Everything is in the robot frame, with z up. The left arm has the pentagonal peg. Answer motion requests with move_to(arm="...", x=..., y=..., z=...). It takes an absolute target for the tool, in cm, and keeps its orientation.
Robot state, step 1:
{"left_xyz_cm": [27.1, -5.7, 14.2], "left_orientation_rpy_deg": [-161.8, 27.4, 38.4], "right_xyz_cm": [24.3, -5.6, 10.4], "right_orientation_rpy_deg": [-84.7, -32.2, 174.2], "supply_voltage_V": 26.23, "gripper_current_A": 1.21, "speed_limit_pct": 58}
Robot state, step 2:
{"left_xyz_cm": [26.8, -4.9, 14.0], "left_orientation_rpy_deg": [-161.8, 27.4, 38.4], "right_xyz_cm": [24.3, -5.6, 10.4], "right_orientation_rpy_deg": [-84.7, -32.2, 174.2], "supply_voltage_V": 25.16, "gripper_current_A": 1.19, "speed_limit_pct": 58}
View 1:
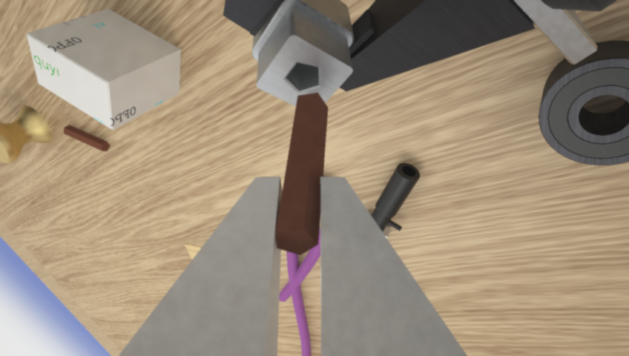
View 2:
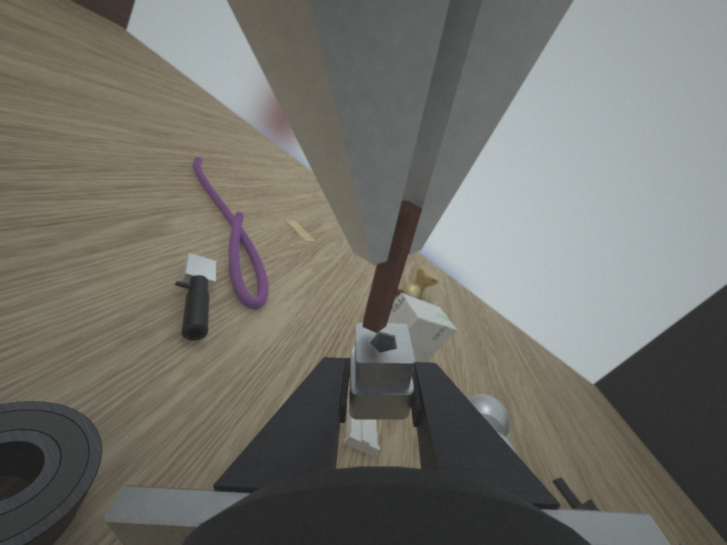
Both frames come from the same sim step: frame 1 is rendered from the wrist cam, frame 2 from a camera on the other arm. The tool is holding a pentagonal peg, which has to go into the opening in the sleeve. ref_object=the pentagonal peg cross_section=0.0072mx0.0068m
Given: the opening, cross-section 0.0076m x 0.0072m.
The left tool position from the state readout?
[26.8, -4.9, 14.0]
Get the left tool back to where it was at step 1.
move_to(arm="left", x=27.1, y=-5.7, z=14.2)
